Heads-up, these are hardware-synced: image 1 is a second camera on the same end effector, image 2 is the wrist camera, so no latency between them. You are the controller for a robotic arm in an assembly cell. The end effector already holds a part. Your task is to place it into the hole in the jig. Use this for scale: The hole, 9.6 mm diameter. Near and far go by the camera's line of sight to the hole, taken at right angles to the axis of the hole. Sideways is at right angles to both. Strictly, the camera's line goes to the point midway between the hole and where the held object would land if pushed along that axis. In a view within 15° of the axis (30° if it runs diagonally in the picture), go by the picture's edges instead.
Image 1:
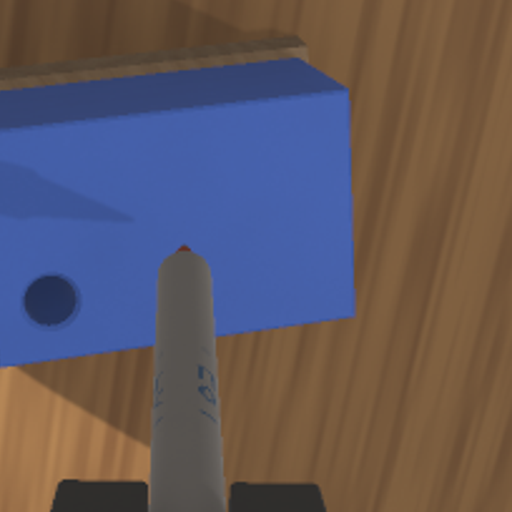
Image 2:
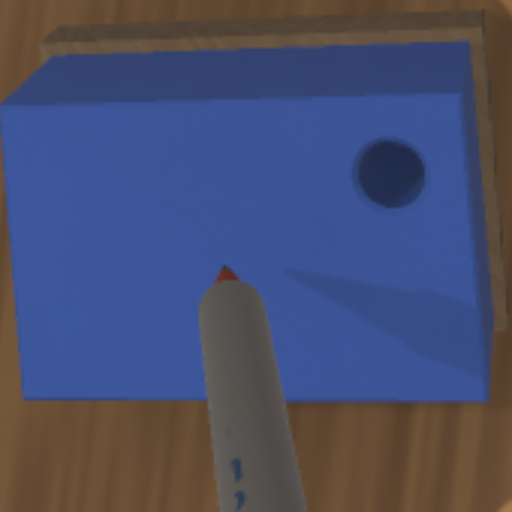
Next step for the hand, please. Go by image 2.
Tilt the part's back end 12° to the left and 5° away from the viewer, pivoting on its leading end. Shift the part 17.3 mm to the right and 18.9 mm toward the viewer. Then push it straight in.

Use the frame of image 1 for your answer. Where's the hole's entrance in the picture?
x=50, y=302

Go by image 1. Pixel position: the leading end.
x=184, y=246

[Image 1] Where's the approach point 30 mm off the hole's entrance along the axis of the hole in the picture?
x=76, y=360

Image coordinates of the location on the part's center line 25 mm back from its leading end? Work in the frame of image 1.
x=184, y=292

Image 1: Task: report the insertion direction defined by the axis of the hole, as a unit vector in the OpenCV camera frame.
[-0.22, -0.35, 0.91]

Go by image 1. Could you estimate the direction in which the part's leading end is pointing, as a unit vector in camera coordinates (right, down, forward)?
[0.00, -0.36, 0.93]

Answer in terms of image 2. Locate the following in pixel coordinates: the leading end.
x=224, y=268

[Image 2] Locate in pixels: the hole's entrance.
x=391, y=176

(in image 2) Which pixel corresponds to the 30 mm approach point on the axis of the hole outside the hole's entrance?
x=373, y=246

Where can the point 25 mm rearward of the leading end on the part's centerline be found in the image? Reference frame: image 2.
x=235, y=336

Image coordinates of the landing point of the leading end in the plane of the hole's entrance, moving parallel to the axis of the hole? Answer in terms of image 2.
x=234, y=248

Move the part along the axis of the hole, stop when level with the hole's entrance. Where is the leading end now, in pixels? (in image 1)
x=173, y=233
